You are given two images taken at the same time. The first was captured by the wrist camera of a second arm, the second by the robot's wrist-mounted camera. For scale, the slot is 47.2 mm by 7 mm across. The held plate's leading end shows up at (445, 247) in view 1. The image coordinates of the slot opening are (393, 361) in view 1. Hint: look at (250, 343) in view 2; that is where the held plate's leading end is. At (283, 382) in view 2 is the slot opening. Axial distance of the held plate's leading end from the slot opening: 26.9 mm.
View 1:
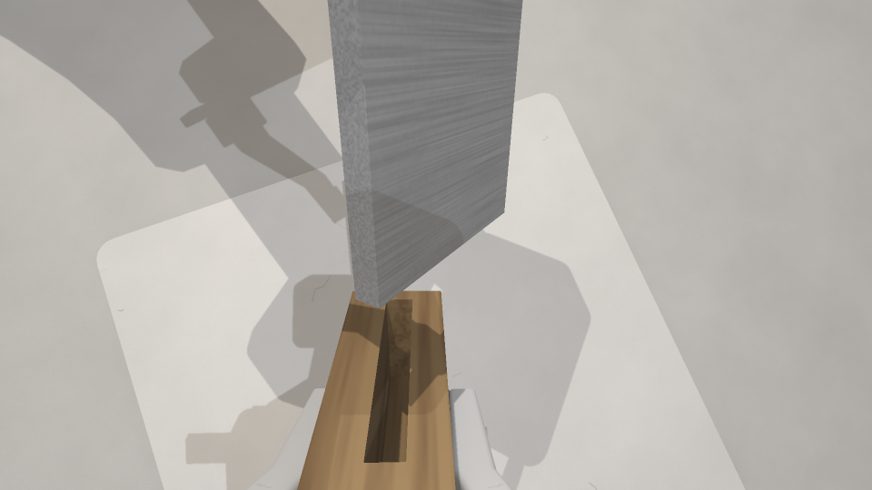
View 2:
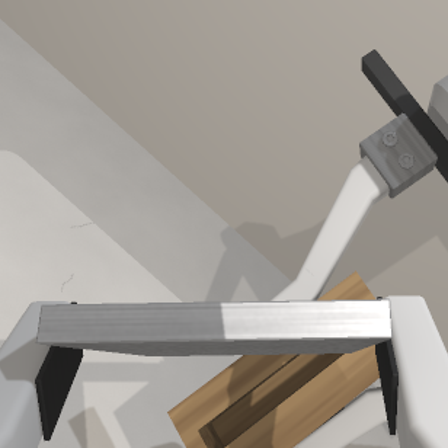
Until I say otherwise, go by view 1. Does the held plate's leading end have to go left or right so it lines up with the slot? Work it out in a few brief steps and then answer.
Tip at (445, 247), slot at (393, 361)
Gap along the axis ≈ 26.9 mm
Pushed straight in, it lands at (442, 357)
Its miss has a component of 48.7 px right
Scale that way ≈ 4.61 px/mm
Offset = 48.7 / 4.61 = 10.6 mm
Answer: Left
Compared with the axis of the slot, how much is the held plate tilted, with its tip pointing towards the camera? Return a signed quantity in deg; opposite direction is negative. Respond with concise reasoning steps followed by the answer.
If it were straight, the held plate would be seen about 63° from end-on
It's seen about 63° from end-on
Its rear end leans 63 - 63 = 0°
Answer: 0
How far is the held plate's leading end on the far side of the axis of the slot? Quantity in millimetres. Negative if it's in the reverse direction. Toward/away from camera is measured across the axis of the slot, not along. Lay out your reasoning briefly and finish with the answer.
Tip at (445, 247), slot at (393, 361)
Gap along the axis ≈ 26.9 mm
Pushed straight in, it lands at (442, 357)
Its miss has a component of 3.0 px farther from the camera
Scale that way ≈ 3.21 px/mm
Offset = 3.0 / 3.21 = 0.9 mm
Answer: 0.9
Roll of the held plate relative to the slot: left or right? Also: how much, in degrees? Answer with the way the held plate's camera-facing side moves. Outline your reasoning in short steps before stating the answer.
Across its tip, its midline runs from (435, 245) to (455, 251)
Matched to the slot, that would run from (433, 248) to (457, 247)
So it's rolled about 34° left
Answer: 34 degrees left
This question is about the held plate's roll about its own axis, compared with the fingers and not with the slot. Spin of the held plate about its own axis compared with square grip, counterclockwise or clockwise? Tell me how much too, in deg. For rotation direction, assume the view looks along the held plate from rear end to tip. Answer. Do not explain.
0 degrees
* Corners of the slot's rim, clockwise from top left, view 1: (386, 299), (412, 299), (406, 461), (363, 462)
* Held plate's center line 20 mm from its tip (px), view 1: (447, 142)
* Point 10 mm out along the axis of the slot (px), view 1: (392, 324)
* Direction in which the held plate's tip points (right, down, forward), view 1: [-0.01, 0.90, 0.44]
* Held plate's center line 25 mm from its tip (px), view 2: (242, 338)
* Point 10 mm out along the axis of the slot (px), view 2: (282, 383)
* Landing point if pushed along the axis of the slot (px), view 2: (257, 348)
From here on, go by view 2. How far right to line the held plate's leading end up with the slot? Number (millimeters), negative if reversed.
6.9
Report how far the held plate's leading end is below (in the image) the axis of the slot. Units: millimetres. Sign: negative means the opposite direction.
-8.0
